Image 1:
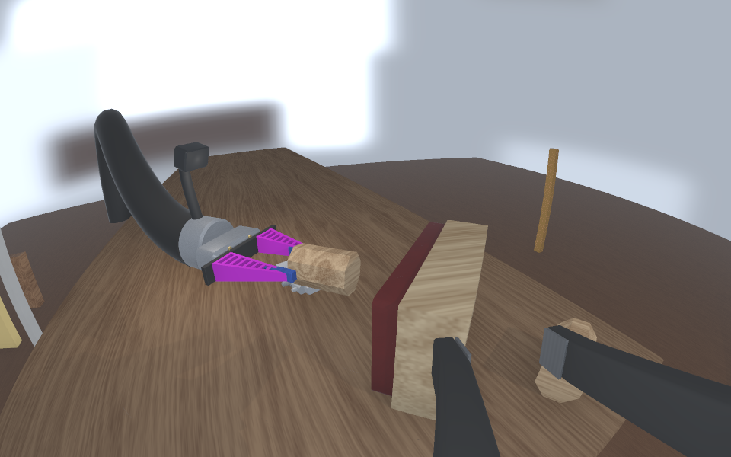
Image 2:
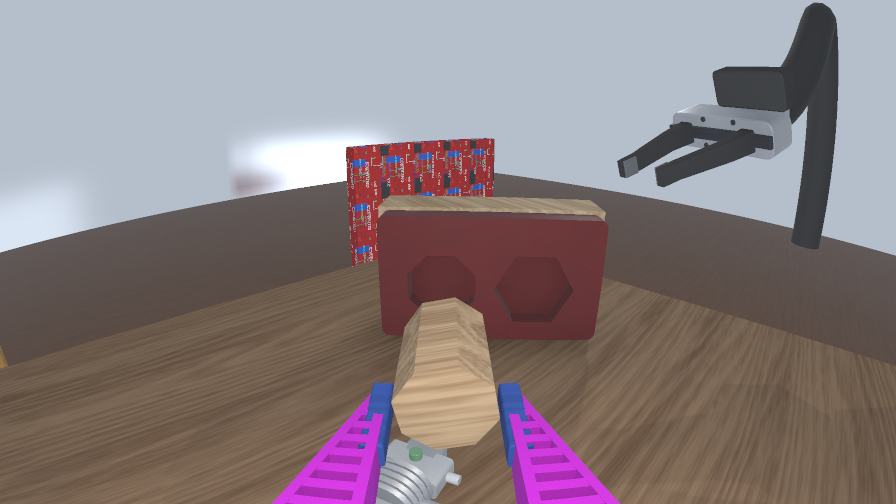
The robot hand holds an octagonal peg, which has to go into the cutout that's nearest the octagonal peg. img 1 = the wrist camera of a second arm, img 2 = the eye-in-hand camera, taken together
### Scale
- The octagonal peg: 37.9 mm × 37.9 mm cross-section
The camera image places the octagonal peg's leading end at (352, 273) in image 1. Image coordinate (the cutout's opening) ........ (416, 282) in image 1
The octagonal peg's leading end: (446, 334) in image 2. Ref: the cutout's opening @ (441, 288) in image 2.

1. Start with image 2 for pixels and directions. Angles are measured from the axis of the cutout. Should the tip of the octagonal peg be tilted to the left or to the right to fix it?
The tip should be tilted to the right.

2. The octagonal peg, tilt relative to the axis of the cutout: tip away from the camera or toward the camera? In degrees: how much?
away, 1°

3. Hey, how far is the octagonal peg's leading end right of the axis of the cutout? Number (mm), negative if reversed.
7.1

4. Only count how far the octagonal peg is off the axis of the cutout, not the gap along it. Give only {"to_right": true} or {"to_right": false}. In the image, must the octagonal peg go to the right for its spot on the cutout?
{"to_right": false}

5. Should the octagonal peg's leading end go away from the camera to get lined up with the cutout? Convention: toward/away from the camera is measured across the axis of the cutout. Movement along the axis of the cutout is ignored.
yes

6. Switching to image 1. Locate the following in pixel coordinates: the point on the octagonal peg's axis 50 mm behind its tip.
(305, 264)

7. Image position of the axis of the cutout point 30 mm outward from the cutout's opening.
(384, 276)

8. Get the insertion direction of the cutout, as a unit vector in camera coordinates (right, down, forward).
[0.91, 0.14, -0.38]

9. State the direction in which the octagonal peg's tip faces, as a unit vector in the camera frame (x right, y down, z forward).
[0.94, 0.12, -0.32]

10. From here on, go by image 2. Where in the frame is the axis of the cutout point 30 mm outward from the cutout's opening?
(436, 309)

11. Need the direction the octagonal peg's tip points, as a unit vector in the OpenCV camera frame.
[0.00, -0.31, 0.95]

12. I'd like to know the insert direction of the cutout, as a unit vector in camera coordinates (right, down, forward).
[0.07, -0.31, 0.95]

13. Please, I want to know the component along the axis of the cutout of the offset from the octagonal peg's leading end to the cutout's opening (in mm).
57.7 mm

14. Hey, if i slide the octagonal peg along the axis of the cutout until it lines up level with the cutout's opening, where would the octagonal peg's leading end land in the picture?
(453, 288)

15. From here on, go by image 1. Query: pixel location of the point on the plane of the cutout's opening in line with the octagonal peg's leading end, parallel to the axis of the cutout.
(414, 286)

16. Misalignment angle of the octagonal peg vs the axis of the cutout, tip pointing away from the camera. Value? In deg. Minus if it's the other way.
3
